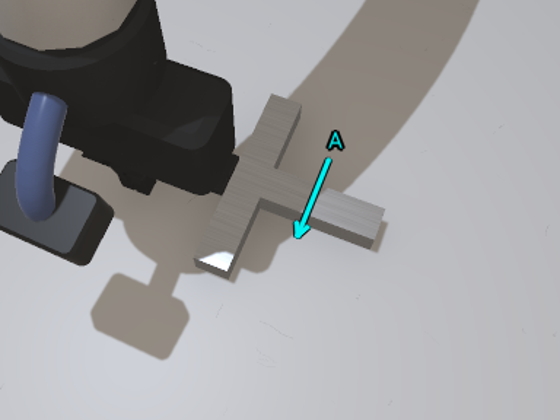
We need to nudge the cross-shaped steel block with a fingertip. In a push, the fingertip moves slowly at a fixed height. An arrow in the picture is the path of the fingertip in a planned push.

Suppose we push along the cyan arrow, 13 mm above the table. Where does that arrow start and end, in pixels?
From (328, 160) to (297, 235)

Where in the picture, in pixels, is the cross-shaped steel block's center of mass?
(250, 182)

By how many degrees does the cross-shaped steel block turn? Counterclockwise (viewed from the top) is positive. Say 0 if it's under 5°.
-27
